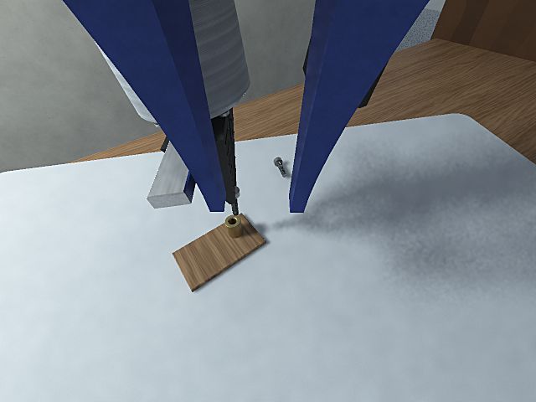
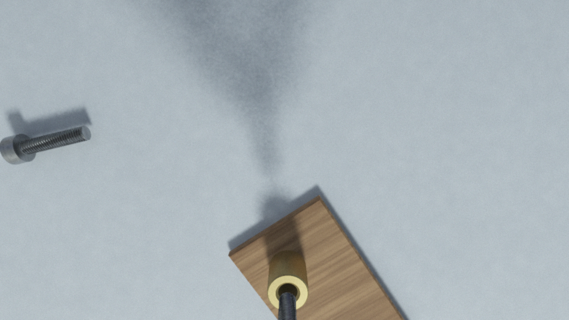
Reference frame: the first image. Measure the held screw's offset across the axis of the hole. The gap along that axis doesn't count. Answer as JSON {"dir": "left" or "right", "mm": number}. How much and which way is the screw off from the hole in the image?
{"dir": "right", "mm": 4}

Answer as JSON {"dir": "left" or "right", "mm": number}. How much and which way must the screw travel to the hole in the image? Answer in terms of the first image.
{"dir": "left", "mm": 4}

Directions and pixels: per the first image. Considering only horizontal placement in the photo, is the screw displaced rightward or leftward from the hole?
It's displaced rightward.

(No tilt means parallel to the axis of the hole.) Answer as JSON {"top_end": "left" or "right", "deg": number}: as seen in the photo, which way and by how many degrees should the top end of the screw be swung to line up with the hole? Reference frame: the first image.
{"top_end": "left", "deg": 4.4}

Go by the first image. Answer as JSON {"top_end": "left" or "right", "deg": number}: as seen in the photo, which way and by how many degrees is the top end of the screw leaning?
{"top_end": "right", "deg": 4.4}

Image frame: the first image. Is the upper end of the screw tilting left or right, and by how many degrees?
Right, 4.4 degrees
